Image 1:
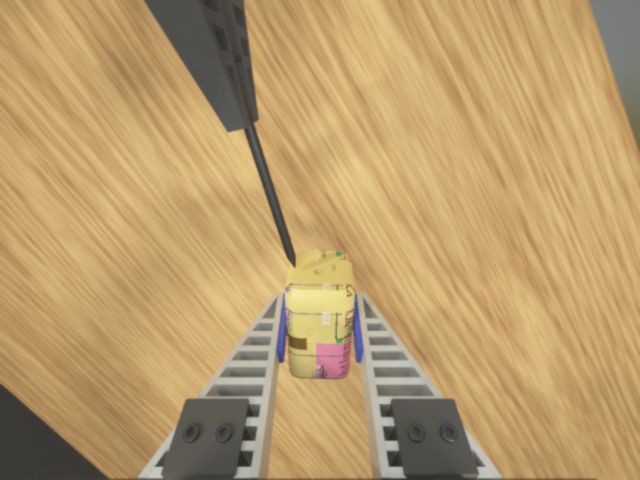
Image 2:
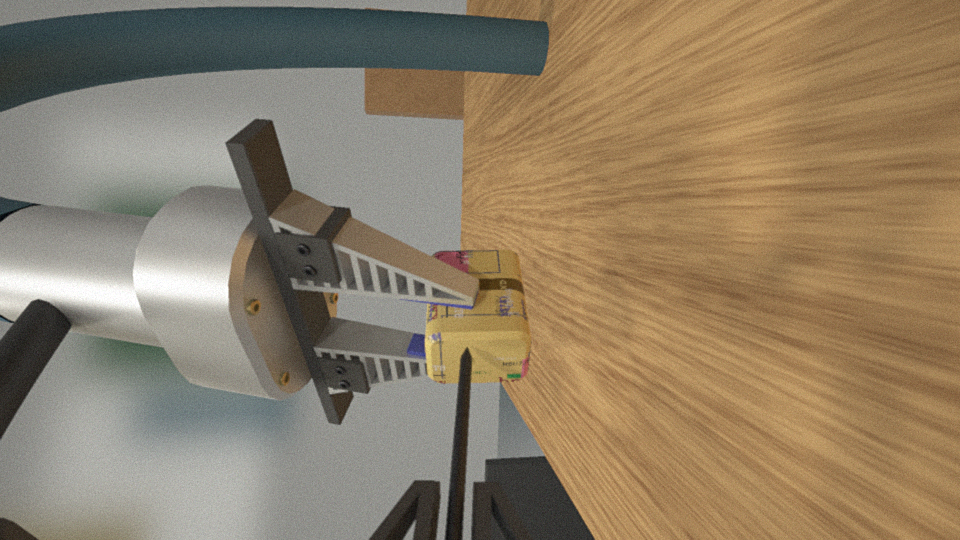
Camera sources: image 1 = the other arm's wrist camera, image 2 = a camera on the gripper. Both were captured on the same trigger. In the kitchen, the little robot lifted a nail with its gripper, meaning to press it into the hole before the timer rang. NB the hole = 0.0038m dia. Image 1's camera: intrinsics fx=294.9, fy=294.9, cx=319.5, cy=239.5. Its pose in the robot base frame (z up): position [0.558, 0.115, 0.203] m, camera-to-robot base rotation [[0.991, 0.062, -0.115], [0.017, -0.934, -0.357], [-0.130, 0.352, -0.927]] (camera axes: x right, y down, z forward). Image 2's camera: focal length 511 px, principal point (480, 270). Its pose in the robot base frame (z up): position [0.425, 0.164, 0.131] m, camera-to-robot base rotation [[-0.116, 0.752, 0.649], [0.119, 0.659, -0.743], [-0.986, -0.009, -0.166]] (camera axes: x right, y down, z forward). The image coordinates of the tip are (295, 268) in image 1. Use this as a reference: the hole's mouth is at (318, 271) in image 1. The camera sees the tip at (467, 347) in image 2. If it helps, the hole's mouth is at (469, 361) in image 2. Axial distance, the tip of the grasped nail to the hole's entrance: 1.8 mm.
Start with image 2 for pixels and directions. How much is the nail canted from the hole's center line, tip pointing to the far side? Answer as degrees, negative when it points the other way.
13

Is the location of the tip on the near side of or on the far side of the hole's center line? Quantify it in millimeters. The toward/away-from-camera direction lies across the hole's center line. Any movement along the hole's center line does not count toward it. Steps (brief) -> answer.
Image 2: tip at (467, 347), hole at (469, 361)
Image 1: tip at (295, 268), hole at (318, 271)
Let g be the gap along the axis, d the offset away from image 2's camera, and s the offset to the right in image 2
s ≈ -0.6 mm
In image 2 it looks -4.0 mm out along the axis: 0.78 g + 0.63 d = -4.0
In image 1 it looks -8.5 mm across the axis (right is positive): 1.0 d + 0.01 s = -8.5
Solving: g = 1.7 mm, d = -8.5 mm
Final answer: 8.5 mm to the near side
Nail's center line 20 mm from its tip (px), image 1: (278, 218)
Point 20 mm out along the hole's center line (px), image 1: (318, 220)
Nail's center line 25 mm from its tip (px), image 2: (462, 408)
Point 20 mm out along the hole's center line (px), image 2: (471, 419)
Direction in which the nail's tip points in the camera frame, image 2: [0.02, -0.47, 0.89]
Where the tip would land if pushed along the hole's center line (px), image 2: (467, 342)
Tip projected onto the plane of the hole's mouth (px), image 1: (295, 272)

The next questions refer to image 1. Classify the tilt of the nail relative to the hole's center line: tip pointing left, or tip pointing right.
Right

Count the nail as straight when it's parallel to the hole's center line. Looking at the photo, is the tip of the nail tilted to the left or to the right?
To the right.
